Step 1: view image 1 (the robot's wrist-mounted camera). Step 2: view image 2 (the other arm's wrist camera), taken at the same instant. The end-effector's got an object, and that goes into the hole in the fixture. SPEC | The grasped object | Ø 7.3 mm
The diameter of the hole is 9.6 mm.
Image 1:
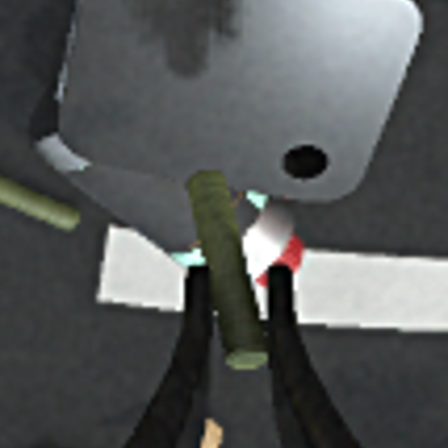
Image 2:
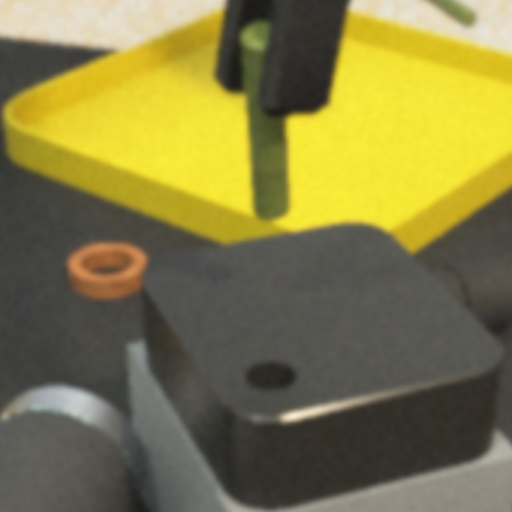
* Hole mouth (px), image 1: [305, 162]
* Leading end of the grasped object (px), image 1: [205, 179]
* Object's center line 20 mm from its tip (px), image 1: [226, 266]
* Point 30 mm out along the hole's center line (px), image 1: [315, 264]
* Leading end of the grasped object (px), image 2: [271, 210]
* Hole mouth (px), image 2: [270, 376]
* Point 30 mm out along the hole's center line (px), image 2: [270, 228]
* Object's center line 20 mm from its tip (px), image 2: [267, 124]
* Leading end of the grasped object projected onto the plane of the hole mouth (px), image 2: [271, 307]
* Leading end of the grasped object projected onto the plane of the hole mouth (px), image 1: [207, 110]
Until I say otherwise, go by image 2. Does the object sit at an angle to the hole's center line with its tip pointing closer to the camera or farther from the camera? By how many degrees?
15 degrees farther
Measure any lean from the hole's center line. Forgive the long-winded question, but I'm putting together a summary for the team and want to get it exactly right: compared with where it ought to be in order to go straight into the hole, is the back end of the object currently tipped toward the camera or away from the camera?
Toward
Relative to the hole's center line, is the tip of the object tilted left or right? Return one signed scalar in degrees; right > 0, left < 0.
2
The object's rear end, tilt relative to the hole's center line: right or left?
Left
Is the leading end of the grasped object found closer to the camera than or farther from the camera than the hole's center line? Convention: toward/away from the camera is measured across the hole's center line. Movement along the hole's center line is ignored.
Farther
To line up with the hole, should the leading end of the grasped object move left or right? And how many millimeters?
0.2 mm left
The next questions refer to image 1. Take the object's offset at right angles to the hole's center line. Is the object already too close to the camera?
Yes
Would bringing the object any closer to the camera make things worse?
Yes
